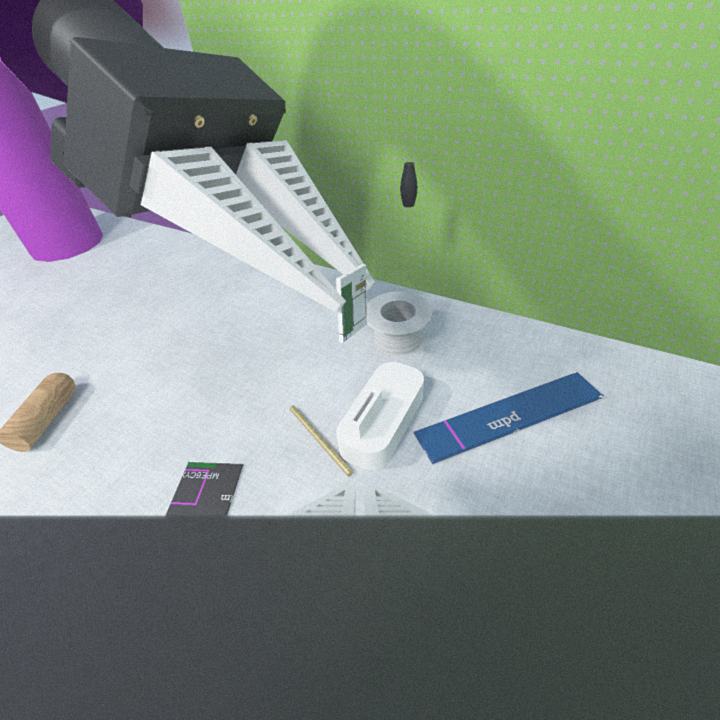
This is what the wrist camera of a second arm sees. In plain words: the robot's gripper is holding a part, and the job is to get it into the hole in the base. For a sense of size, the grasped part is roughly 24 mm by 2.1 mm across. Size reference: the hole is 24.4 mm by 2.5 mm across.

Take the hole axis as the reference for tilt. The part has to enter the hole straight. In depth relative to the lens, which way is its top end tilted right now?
Away from the lens
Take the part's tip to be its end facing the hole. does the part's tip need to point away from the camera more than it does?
yes
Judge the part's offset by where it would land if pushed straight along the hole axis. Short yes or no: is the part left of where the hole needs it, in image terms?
Yes
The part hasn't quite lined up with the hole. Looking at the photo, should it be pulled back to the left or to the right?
It should be pulled back to the right.
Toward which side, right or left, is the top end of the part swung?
right
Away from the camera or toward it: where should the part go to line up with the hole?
Toward it
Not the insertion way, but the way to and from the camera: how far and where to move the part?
1.5 mm closer to the camera
